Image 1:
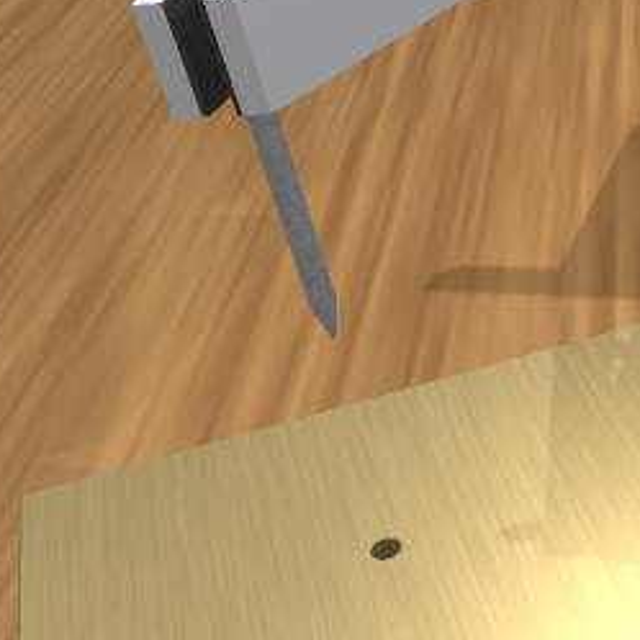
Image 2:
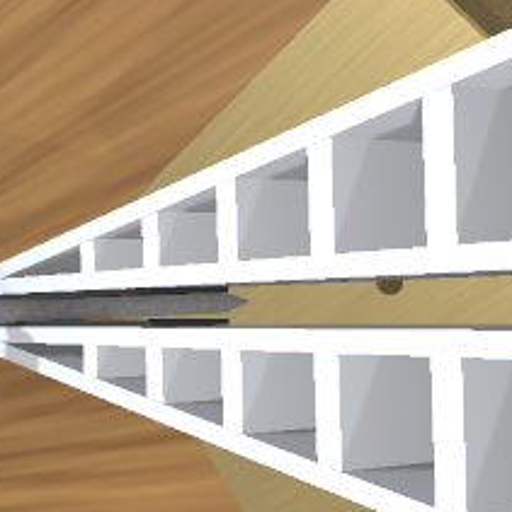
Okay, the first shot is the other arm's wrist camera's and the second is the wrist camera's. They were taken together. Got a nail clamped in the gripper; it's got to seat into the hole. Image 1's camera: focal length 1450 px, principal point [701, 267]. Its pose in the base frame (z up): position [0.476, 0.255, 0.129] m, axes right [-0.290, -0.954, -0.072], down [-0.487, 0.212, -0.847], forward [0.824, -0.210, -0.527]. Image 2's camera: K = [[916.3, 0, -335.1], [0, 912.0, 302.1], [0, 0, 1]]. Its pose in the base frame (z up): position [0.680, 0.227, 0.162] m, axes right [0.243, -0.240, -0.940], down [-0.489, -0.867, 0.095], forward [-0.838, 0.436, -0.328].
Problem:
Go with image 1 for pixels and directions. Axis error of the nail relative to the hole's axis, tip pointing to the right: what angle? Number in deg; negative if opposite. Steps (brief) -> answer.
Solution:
Tip at [334, 337]
20 mm back along its center line: [275, 155]
If it were straight, that would be at [288, 155]
The difference has a component of 13.0 px to the left
At about 11.48 px/mm, that's 13.0 / 11.48 = 1.1 mm
Its tail end leans asin(1.1 / 20) = 3° that way, so its tip points to the right
=> 3
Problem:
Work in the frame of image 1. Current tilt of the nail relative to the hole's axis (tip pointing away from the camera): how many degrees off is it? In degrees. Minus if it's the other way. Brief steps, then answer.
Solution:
Tip at [334, 337]
20 mm back along its center line: [275, 155]
If it were straight, that would be at [288, 155]
The difference has a component of 3.1 px further from the camera
At about 4.73 px/mm, that's 3.1 / 4.73 = 0.7 mm
Its tail end leans asin(0.7 / 20) = 2° that way, so its tip points nearer to the camera
=> -2
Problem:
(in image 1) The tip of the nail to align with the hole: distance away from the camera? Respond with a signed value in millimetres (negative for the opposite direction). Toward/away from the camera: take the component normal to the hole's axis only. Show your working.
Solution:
Image 1: tip at [334, 337], hole at [386, 548]
Image 2: tip at [247, 301], hole at [389, 283]
Let g be the gap along the axis, d the offset away from image 1's camera, and s the offset to the right in image 1
s ≈ 0.1 mm
In image 1 it looks 21.0 mm out along the axis: 0.76 g + 0.65 d = 21.0
In image 2 it looks 14.6 mm out along the axis: 0.54 g - 0.76 d - 0.36 s = 14.6
Solving: g = 27.4 mm, d = 0.2 mm
=> -0.2
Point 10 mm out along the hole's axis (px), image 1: [368, 476]
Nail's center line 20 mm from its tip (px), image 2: [126, 306]
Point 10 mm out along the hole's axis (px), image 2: [339, 289]
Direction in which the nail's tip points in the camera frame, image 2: [0.94, -0.03, 0.33]
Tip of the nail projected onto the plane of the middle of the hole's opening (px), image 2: [390, 283]
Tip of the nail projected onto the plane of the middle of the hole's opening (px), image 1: [386, 547]
